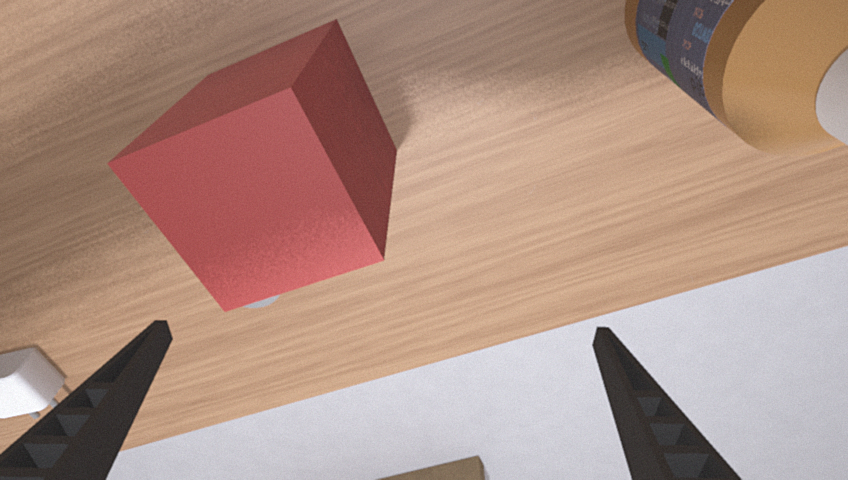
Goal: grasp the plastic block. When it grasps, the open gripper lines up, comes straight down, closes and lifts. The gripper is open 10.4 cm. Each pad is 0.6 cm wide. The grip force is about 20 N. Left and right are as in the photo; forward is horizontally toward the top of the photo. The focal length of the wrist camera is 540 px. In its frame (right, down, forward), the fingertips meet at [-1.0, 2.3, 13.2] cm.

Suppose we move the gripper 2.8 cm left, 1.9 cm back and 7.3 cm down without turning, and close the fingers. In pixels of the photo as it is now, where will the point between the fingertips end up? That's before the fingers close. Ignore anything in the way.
[323, 235]

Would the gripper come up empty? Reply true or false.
true

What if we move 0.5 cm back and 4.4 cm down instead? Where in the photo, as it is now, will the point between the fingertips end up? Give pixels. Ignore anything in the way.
[393, 247]

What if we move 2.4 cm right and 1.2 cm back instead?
[478, 369]
